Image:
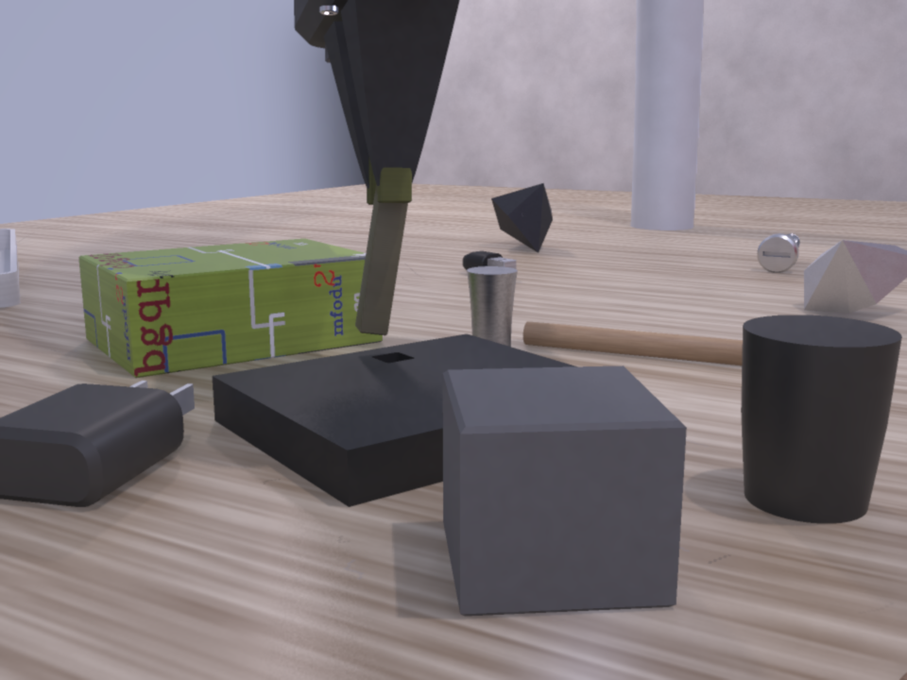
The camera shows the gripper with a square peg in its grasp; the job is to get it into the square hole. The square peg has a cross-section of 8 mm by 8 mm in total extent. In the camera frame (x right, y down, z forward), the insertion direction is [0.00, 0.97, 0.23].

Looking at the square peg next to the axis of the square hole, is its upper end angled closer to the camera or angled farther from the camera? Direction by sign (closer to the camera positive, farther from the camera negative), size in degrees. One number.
-1

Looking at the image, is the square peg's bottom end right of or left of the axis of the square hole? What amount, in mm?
5.9 mm left

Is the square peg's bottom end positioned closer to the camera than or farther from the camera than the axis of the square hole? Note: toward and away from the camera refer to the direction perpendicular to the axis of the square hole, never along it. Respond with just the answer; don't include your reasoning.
Farther

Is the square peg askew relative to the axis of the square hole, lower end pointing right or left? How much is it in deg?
10 degrees left

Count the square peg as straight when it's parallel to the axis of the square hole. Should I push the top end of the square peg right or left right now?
Left

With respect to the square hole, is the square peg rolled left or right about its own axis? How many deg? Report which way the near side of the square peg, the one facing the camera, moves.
21 degrees left

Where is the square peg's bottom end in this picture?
[370, 331]

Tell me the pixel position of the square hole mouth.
[393, 357]

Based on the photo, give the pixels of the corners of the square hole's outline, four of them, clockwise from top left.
[369, 356], [398, 351], [416, 358], [387, 363]

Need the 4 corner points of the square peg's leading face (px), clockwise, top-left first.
[356, 327], [380, 330], [385, 335], [360, 333]

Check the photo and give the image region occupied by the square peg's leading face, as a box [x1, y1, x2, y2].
[356, 327, 385, 335]

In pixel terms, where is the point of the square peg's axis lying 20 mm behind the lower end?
[381, 260]

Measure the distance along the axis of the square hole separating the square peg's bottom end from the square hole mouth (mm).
5.6

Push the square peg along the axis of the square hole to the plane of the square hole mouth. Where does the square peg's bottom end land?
[371, 351]

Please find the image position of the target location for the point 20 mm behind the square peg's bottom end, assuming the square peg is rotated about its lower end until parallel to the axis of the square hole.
[369, 259]

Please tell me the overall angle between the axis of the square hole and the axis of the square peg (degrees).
10
